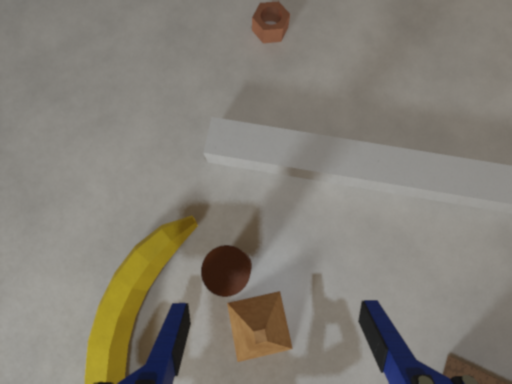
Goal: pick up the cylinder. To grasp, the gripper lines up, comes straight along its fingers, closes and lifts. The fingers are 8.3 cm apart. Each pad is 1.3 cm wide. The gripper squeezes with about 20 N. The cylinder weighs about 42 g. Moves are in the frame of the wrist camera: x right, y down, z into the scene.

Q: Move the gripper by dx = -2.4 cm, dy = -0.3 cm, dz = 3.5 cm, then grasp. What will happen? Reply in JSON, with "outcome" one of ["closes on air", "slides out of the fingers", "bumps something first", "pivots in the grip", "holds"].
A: {"outcome": "holds"}

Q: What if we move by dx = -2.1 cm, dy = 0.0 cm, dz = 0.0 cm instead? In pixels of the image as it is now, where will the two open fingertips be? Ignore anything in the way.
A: (146, 313) and (317, 311)

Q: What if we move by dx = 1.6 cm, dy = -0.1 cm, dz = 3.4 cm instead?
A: (229, 288) and (365, 286)

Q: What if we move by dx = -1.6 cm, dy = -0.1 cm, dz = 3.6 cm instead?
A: (178, 286) and (312, 284)

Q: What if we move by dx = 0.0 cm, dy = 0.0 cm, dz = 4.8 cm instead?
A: (207, 281) and (332, 280)

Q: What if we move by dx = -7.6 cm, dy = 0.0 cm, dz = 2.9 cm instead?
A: (73, 292) and (213, 290)

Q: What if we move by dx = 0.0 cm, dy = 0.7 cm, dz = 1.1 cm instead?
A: (194, 317) and (351, 314)

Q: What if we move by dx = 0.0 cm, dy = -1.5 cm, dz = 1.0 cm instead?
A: (194, 276) and (352, 274)
